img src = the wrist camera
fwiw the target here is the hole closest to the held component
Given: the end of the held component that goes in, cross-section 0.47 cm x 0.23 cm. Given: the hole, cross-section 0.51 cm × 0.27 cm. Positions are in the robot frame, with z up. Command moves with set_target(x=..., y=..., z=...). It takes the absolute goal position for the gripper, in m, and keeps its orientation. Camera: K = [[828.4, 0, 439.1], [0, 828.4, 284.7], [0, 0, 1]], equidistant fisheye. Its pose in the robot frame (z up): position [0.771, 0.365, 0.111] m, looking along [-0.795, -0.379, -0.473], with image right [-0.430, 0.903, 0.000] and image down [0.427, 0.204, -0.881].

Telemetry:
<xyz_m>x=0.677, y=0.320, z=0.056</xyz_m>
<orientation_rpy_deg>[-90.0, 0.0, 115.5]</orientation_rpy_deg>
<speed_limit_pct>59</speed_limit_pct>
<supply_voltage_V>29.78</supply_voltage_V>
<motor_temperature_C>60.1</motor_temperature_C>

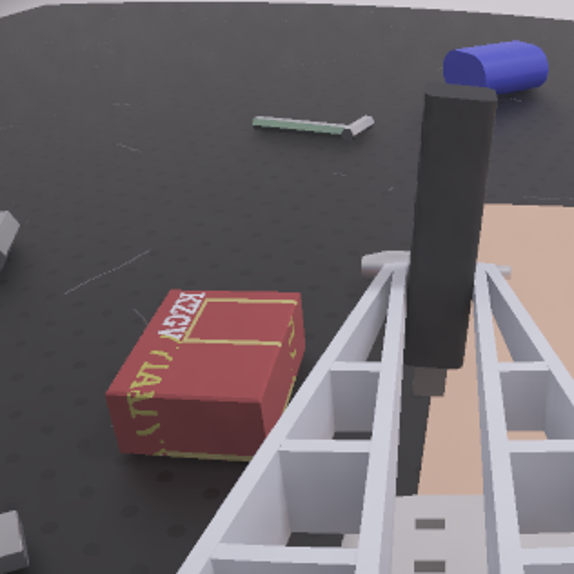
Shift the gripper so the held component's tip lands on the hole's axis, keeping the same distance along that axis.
set_target(x=0.678, y=0.321, z=0.056)
